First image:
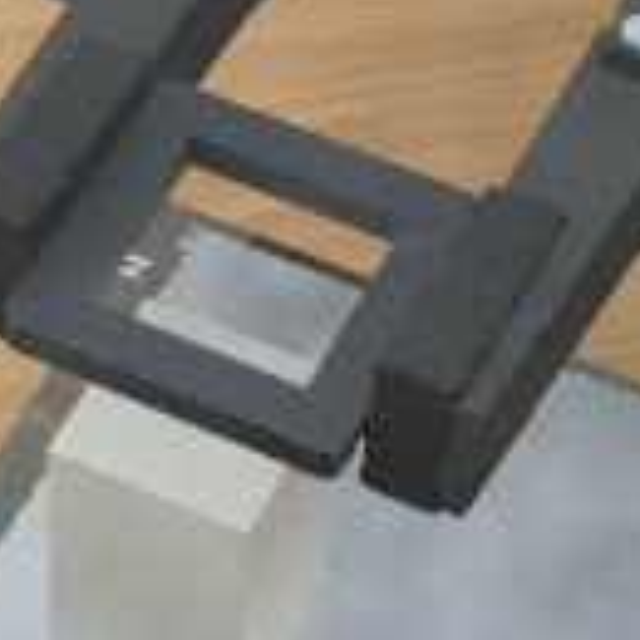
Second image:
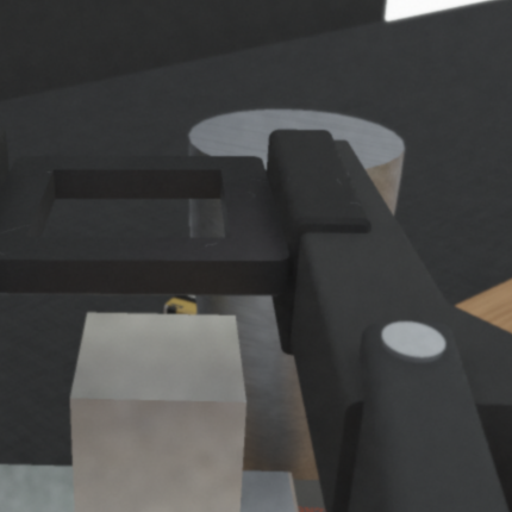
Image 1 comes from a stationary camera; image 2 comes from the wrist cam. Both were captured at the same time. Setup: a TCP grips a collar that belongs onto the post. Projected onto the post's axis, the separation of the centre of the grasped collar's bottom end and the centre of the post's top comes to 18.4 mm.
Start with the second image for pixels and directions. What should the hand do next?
Shift the collar 3 mm right and 2 mm away from the camera. Then push it straight on.

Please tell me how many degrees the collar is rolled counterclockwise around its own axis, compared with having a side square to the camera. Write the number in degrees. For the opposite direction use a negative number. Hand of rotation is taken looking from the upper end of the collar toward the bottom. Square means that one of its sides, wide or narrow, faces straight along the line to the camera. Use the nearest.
-3
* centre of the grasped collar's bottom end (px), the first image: (244,286)
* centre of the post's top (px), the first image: (196,411)
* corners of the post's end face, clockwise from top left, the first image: (147,296), (342,374), (248,533), (47,448)
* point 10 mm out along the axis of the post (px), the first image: (199,346)
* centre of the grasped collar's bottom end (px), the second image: (133,231)
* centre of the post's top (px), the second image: (159,353)
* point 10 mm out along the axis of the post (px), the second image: (160,285)
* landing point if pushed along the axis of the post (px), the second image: (134,361)
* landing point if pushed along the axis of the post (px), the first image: (237,407)

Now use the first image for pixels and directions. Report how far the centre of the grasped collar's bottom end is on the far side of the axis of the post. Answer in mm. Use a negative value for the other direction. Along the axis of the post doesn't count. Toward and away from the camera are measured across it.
1

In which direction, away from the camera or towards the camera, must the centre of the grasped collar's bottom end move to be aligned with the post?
towards
